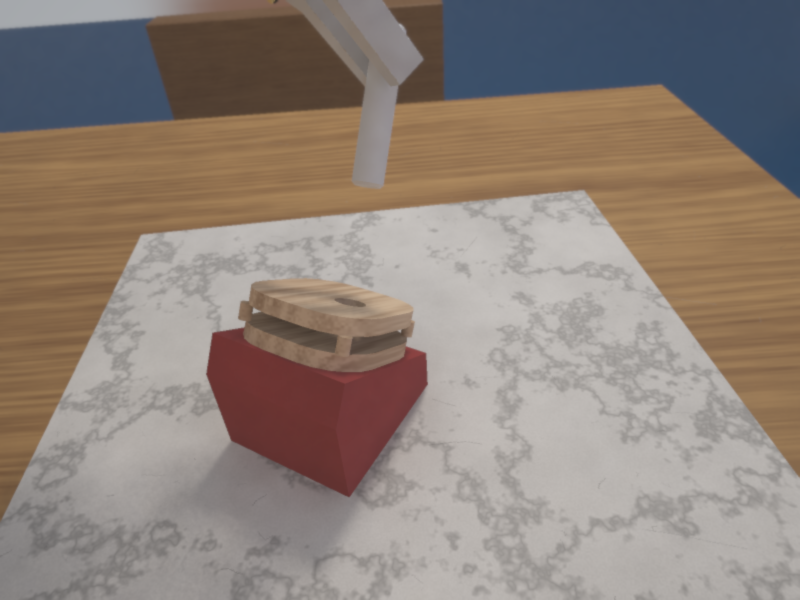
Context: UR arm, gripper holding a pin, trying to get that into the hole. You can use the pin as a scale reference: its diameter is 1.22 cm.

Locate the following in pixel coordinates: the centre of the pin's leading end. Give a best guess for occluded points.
(367, 186)

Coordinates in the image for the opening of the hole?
(350, 302)

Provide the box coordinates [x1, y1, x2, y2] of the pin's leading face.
[354, 184, 379, 188]

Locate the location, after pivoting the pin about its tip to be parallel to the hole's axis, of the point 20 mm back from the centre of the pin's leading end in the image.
(377, 133)

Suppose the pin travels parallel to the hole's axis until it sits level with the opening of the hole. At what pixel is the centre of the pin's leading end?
(345, 299)

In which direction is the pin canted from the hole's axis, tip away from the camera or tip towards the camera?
towards

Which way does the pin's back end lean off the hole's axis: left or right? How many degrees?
left, 2 deg

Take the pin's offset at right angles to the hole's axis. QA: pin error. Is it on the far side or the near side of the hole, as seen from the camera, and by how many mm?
Far side, 4.7 mm

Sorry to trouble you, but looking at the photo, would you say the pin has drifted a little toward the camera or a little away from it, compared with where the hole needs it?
away
